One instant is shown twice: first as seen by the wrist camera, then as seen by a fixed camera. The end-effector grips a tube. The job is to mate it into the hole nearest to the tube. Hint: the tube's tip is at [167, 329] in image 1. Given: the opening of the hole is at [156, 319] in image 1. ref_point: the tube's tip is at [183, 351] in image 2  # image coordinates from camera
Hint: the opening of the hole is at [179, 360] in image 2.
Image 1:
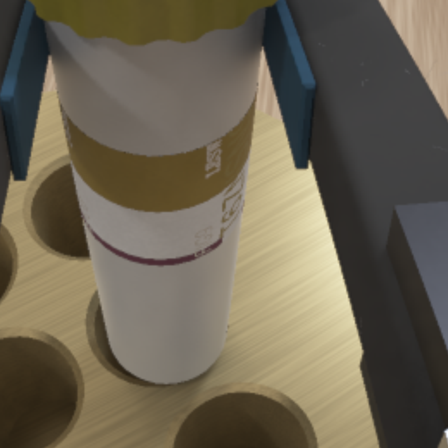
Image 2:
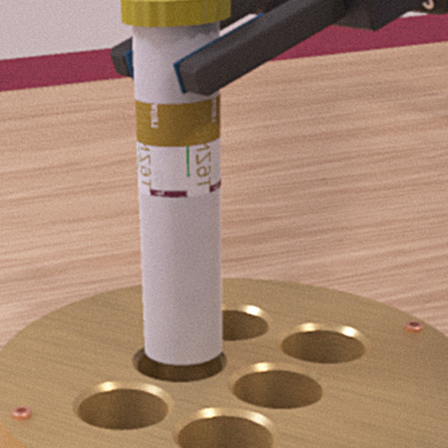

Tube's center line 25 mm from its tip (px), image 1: [165, 284]
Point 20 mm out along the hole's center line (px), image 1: [149, 284]
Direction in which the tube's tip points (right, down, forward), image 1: [0.03, 0.66, 0.75]
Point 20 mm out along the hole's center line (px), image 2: [179, 309]
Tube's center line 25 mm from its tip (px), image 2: [182, 285]
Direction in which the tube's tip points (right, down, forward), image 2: [0.07, 0.90, 0.43]
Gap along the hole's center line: 1.8 mm
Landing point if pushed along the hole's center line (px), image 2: [183, 355]
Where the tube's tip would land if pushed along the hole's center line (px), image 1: [167, 332]
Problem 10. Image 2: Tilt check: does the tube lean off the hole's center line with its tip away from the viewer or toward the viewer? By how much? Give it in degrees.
2.4° toward
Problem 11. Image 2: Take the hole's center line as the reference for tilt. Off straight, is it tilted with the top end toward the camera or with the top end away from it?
Top away
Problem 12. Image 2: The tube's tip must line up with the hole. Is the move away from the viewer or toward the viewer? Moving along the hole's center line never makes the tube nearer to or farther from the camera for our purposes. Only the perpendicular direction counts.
Toward
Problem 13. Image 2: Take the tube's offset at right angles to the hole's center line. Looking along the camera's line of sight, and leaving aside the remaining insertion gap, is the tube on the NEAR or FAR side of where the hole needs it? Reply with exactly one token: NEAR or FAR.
FAR
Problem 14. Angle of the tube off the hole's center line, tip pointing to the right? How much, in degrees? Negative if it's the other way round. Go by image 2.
1.6
